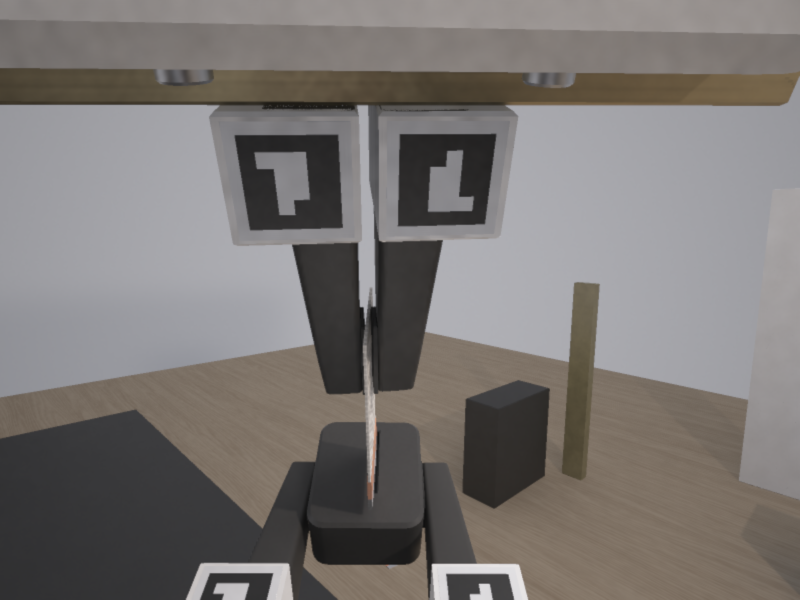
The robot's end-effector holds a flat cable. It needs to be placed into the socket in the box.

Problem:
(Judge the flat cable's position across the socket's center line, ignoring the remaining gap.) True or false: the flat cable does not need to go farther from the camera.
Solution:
False
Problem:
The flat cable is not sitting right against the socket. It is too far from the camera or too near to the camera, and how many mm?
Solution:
Too near to the camera, by 6.5 mm.
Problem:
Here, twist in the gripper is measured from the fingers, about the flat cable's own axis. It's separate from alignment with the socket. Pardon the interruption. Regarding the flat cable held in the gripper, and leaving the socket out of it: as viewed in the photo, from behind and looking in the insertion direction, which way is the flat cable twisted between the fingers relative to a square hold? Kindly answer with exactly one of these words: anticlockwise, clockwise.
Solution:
clockwise
